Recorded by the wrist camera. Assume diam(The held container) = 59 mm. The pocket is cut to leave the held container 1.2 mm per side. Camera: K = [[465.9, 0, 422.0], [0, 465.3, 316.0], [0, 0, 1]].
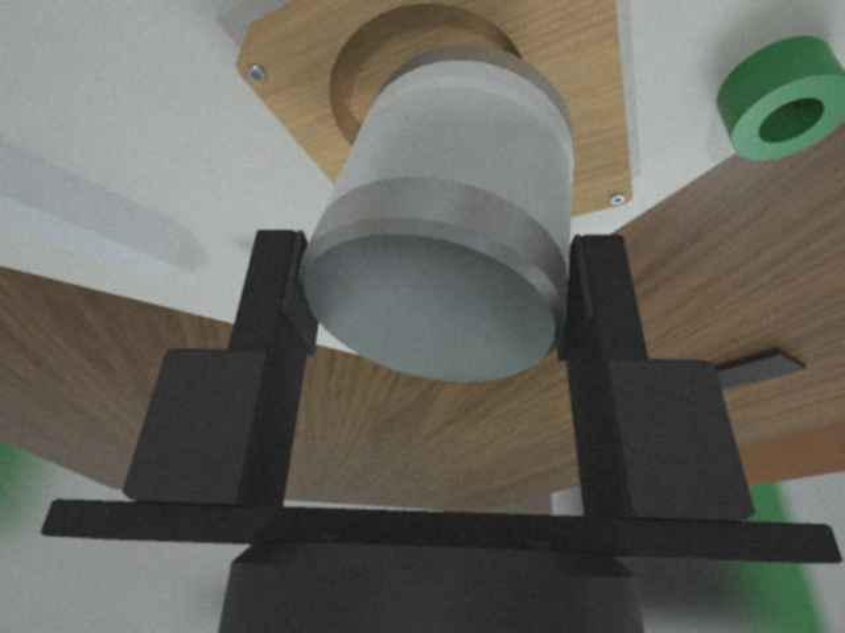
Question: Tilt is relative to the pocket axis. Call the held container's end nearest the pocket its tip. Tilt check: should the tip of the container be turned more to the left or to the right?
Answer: left
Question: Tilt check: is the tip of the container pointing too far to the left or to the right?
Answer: right
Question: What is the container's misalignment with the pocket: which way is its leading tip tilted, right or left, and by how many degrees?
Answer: Right, 10 degrees
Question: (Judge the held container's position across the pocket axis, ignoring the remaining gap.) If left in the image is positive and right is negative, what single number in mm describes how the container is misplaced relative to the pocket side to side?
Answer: -12 mm
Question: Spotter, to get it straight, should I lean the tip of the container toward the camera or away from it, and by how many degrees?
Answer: Toward the camera, 6°
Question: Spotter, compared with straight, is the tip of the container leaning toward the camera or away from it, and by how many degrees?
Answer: Away from the camera, 6°
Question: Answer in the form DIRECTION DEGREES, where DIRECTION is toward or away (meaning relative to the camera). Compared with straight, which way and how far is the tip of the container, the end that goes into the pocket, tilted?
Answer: away 6
